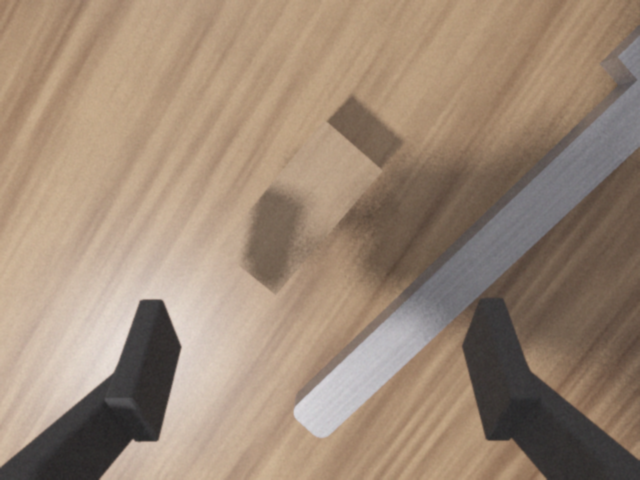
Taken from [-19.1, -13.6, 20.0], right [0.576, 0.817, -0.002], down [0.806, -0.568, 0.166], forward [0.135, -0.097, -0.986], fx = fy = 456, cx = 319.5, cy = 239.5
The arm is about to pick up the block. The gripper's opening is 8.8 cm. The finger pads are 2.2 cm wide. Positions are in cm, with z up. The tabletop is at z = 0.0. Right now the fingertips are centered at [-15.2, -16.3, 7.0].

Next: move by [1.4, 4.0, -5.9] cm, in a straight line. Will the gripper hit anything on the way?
Yes.
